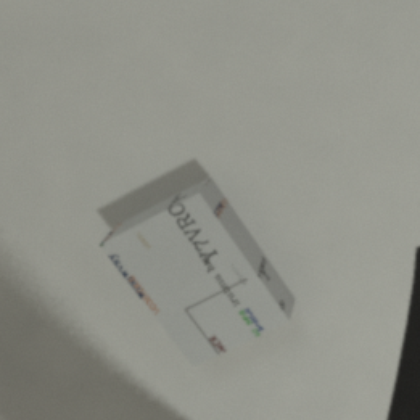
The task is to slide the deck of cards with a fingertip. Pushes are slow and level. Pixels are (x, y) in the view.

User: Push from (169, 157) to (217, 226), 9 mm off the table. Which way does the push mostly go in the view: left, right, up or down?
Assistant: down

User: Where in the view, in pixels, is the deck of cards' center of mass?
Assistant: (201, 273)

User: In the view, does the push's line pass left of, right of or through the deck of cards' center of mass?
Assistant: Right of it

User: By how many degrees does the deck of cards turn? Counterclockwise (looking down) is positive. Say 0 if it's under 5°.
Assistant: -19
